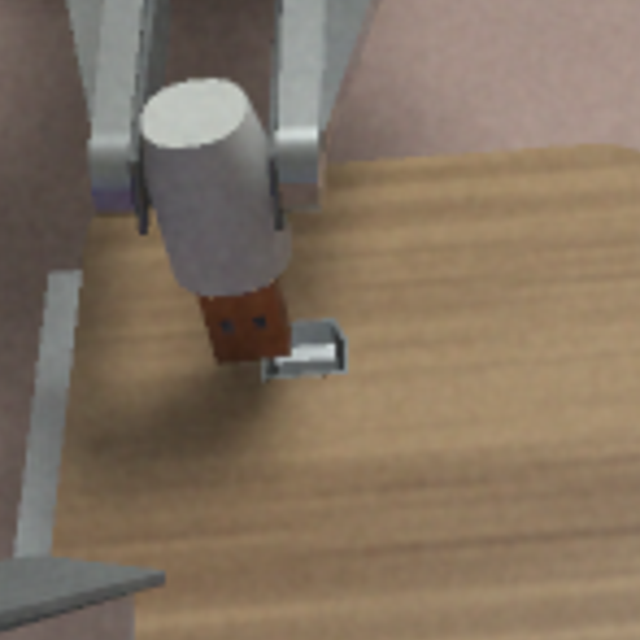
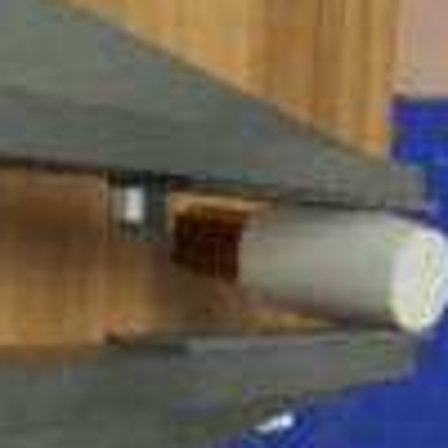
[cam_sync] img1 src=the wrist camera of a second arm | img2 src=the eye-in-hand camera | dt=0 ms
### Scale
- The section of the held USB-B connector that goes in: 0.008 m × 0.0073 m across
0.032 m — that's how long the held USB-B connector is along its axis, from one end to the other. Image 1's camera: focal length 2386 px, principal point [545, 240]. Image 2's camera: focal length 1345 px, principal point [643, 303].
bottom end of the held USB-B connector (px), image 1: [255, 338]
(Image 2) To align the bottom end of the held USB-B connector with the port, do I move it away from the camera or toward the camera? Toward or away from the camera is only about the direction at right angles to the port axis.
toward
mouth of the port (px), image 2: [139, 193]
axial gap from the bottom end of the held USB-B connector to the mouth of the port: 5.4 mm
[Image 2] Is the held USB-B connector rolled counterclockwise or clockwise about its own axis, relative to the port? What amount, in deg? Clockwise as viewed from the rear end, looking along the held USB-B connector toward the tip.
1 degree clockwise
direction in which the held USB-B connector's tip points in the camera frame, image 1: [0.11, 0.73, 0.67]
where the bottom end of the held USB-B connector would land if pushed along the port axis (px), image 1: [261, 373]
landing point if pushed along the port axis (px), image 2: [159, 235]
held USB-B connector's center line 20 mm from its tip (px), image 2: [333, 263]
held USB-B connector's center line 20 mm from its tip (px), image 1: [217, 201]
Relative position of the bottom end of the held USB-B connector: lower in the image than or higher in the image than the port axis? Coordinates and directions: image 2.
lower
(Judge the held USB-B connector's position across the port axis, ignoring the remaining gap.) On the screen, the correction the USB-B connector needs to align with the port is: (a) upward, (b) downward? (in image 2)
(a) upward
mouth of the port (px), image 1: [305, 348]
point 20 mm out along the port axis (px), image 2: [277, 203]
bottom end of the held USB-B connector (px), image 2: [195, 238]
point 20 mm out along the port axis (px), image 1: [284, 215]
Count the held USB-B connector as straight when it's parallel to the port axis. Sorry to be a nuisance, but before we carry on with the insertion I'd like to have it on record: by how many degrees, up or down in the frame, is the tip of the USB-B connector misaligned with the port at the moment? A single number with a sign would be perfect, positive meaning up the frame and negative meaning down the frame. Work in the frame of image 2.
+4°
